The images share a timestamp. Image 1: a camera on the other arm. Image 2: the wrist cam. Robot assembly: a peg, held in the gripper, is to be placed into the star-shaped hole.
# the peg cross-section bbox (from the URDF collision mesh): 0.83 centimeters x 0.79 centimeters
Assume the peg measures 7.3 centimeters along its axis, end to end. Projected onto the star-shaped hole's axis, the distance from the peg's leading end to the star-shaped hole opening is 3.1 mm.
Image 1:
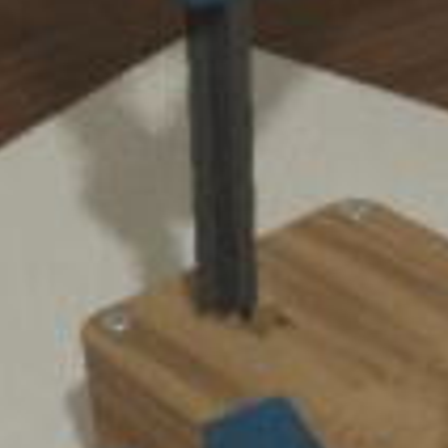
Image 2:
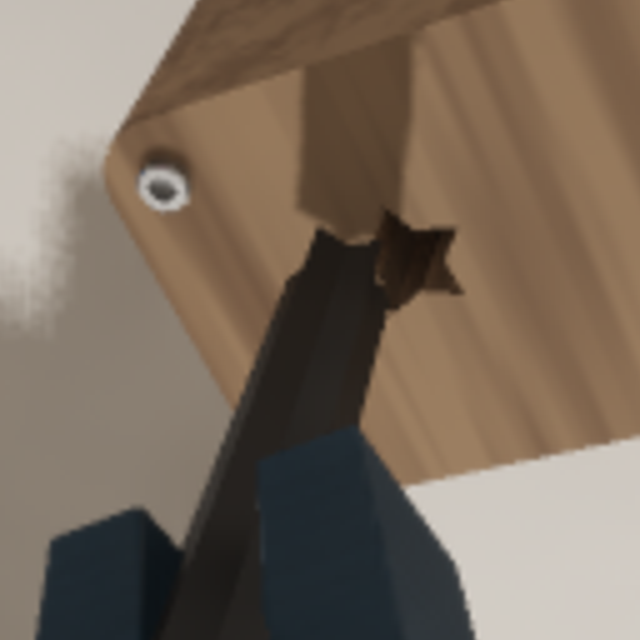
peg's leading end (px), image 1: (227, 306)
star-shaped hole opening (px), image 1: (261, 320)
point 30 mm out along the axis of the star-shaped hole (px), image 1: (246, 124)
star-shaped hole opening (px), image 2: (407, 260)
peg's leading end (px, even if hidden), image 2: (342, 272)
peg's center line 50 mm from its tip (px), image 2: (238, 593)
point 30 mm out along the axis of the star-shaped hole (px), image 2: (323, 505)
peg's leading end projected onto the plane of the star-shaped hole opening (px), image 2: (351, 250)
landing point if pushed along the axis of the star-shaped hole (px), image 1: (228, 325)
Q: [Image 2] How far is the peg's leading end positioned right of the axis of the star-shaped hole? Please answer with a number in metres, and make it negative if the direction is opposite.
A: -0.004
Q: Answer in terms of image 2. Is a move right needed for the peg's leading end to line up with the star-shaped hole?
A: yes
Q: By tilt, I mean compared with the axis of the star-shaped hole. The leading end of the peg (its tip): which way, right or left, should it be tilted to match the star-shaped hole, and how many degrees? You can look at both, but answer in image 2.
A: Right, 2°
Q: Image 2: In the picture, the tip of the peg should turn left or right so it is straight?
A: right
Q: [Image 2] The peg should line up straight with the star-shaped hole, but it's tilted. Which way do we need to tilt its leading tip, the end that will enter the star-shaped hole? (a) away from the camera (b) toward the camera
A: b
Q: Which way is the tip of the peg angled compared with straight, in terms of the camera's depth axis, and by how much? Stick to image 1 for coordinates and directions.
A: Toward the camera, 14°
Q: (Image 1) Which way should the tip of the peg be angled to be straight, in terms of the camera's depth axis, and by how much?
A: Away from the camera, 14°
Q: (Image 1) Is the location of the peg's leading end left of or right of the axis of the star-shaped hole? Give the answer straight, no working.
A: left
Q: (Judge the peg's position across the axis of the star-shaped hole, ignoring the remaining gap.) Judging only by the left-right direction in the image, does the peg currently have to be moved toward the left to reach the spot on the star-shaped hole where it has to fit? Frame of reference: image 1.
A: No
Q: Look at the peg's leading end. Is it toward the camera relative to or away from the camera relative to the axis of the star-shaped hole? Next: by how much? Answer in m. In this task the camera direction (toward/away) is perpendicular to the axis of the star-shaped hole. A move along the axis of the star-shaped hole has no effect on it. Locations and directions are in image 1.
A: toward, 0.001 m
